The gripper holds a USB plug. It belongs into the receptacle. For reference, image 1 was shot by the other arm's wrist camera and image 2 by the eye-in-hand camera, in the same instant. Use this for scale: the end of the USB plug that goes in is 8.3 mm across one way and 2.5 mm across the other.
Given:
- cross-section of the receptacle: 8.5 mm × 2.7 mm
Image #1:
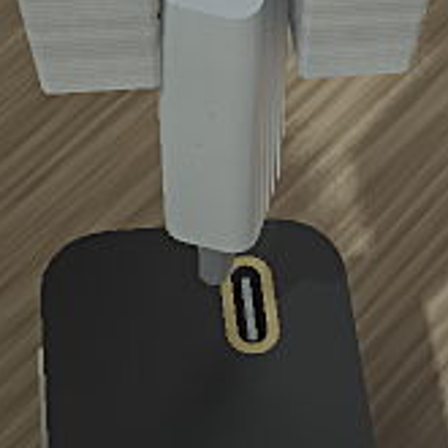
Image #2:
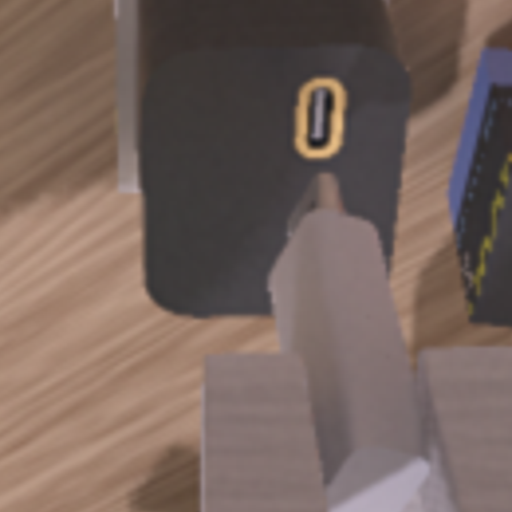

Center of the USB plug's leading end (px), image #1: [224, 246]
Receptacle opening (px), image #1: [249, 304]
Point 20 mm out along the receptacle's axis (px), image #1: [253, 171]
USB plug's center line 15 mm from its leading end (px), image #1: [224, 134]
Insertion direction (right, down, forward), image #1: [-0.09, 0.51, 0.85]
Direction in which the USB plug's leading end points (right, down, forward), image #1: [-0.09, 0.51, 0.85]
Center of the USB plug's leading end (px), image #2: [311, 202]
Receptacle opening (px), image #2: [320, 118]
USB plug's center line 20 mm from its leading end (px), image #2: [343, 359]
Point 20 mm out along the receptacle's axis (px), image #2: [350, 254]
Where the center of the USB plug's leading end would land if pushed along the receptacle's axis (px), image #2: [296, 128]
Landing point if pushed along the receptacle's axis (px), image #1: [223, 317]

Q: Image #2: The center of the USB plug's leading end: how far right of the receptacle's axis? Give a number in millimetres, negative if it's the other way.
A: -2.7

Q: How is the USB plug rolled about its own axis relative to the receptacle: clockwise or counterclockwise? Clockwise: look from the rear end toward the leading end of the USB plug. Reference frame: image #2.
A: Clockwise

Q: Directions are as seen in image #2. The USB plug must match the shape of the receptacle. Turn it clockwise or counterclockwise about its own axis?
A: Counterclockwise

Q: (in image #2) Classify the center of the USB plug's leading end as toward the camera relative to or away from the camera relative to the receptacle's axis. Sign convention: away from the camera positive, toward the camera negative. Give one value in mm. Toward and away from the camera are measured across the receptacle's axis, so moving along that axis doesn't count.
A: 0.7

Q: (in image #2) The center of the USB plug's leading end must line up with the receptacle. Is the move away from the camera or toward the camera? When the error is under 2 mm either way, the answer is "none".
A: none

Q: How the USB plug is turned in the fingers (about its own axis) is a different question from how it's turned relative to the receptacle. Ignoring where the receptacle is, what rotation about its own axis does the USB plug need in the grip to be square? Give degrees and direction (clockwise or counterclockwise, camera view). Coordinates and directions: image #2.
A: 22° counterclockwise

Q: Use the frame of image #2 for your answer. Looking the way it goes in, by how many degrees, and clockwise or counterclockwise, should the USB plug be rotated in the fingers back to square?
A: It should be rotated 22° counterclockwise back to square.
